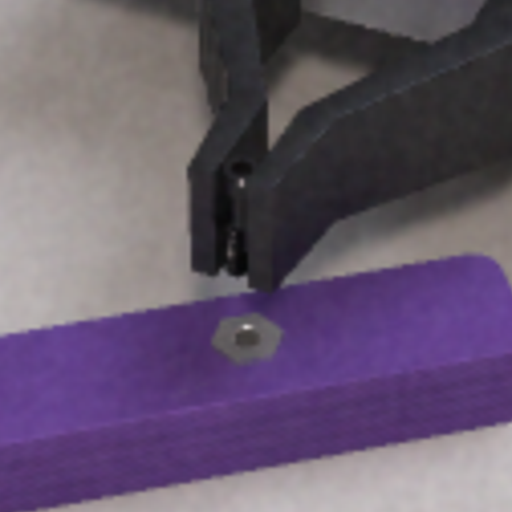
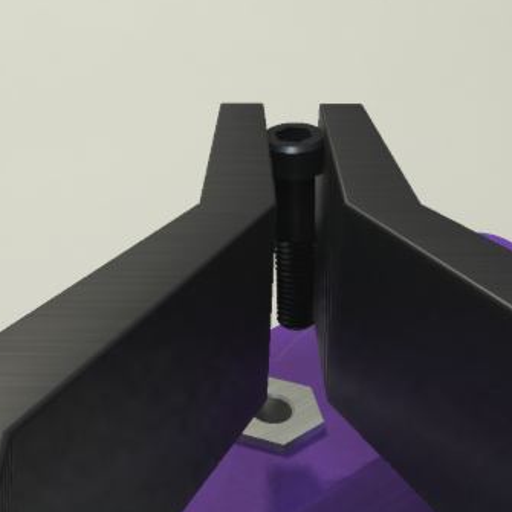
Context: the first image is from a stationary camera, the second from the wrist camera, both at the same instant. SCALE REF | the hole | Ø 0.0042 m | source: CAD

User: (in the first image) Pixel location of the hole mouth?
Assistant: x=247, y=336
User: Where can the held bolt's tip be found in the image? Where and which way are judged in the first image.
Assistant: x=237, y=269
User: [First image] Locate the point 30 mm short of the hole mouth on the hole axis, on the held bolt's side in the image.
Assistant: x=244, y=182
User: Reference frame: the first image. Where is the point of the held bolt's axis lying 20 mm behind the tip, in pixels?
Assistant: x=241, y=169
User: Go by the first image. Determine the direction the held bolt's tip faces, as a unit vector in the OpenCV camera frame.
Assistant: [-0.04, 0.72, 0.69]
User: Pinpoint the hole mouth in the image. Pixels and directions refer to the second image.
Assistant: x=272, y=408
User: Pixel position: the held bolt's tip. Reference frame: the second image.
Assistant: x=296, y=320
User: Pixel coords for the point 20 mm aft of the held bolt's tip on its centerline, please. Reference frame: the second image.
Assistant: x=293, y=135
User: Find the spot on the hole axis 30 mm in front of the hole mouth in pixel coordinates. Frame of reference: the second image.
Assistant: x=286, y=154
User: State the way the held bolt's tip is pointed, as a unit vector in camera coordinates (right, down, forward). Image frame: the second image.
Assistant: [0.06, 0.88, 0.47]
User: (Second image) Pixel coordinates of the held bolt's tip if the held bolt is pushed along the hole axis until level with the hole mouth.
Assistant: x=290, y=414
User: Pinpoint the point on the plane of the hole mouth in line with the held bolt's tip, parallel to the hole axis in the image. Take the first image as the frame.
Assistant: x=238, y=329
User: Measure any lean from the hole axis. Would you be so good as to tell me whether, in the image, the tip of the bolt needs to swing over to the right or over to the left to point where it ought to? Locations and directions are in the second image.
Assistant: It needs to swing 4° over to the left.
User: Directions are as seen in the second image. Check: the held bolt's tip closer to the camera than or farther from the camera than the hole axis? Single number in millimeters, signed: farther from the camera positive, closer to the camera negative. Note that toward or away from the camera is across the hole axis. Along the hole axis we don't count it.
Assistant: -1
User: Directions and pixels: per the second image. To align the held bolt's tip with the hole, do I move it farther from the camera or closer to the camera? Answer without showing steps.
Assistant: Farther
